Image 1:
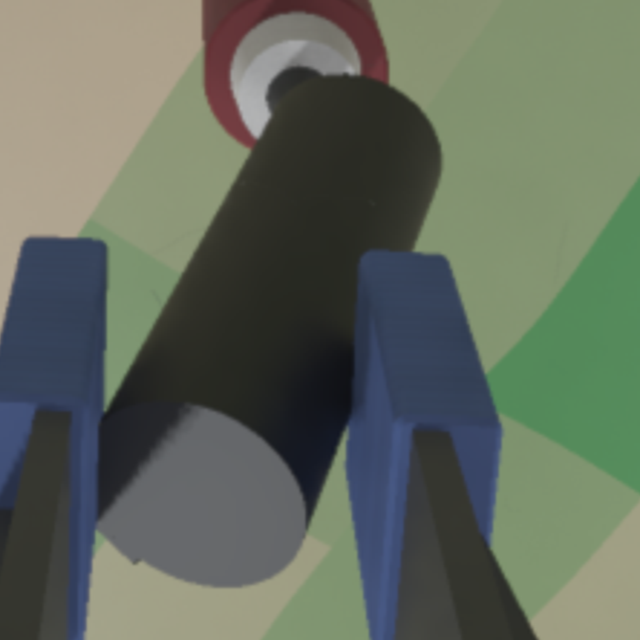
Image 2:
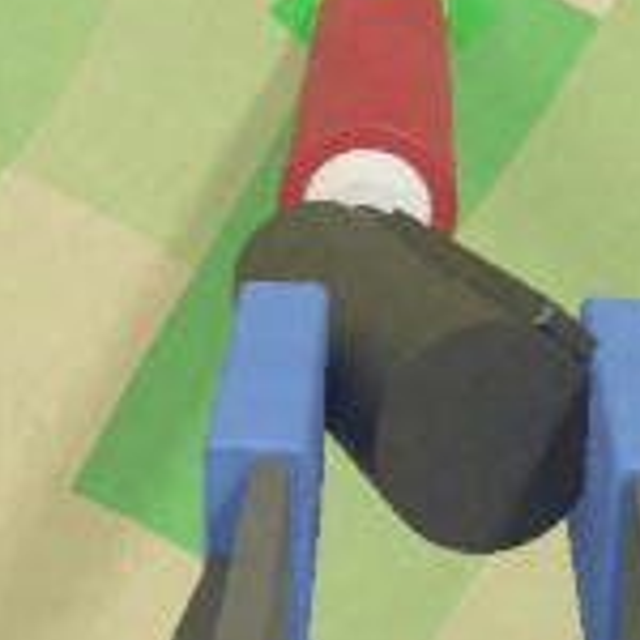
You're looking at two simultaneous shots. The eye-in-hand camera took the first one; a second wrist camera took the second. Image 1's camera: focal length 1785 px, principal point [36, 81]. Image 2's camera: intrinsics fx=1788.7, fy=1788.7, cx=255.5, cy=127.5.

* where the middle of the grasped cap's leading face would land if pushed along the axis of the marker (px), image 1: [346, 117]
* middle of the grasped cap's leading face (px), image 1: [353, 151]
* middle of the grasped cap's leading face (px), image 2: [315, 284]
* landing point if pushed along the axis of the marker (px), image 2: [320, 248]
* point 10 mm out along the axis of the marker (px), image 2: [360, 287]
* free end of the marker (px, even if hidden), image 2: [363, 252]
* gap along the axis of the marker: 11 mm
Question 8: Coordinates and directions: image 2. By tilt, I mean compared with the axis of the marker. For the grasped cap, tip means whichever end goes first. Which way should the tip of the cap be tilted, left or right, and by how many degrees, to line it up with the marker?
Right, 16 degrees
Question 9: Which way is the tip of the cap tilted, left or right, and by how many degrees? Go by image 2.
Left, 16 degrees
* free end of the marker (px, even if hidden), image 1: [301, 113]
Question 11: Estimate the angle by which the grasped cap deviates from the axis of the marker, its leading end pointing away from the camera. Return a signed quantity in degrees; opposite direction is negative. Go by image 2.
12
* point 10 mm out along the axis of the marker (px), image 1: [306, 144]
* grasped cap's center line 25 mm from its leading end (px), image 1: [293, 278]
